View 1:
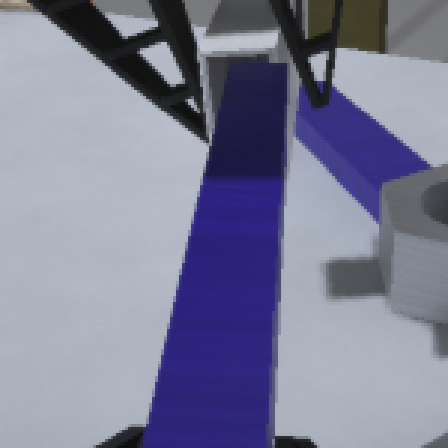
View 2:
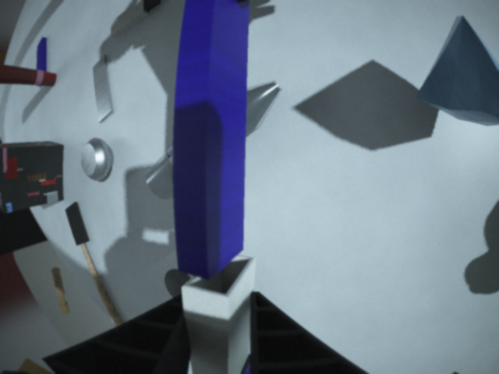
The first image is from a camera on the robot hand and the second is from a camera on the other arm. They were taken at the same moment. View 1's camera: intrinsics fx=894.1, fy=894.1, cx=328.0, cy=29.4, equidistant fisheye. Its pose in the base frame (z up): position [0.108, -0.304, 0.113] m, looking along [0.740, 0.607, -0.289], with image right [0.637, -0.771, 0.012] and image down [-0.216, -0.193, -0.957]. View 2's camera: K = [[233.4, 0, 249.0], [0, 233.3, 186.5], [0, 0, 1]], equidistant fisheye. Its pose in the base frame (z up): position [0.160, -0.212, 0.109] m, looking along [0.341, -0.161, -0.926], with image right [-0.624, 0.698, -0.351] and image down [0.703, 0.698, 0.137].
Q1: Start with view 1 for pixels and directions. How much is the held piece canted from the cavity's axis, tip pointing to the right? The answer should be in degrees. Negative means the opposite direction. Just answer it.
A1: -1.9
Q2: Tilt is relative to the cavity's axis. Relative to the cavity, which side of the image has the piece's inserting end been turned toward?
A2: Left
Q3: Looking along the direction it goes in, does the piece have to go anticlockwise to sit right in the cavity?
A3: Yes
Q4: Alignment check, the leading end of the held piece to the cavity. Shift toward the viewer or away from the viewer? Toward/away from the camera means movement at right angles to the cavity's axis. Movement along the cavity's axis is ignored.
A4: away
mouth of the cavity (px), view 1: [243, 117]
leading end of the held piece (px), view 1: [258, 122]
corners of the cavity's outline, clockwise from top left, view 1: [206, 57], [268, 53], [279, 175], [220, 177]
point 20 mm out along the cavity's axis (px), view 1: [229, 174]
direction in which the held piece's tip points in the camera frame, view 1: [-0.02, -0.30, 0.95]
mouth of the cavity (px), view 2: [223, 270]
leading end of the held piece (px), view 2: [213, 260]
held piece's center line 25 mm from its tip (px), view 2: [212, 166]
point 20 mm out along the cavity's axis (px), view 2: [225, 199]
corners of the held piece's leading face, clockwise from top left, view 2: [178, 271], [217, 245], [243, 250], [208, 280]
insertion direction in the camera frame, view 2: [-0.05, 0.99, 0.15]
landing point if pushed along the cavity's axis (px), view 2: [213, 268]
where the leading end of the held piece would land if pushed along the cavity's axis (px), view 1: [260, 115]
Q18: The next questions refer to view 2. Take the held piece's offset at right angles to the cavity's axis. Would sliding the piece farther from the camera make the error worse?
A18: Yes
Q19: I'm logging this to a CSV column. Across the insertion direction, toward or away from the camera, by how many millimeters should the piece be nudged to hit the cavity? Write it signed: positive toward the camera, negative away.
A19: 0.8
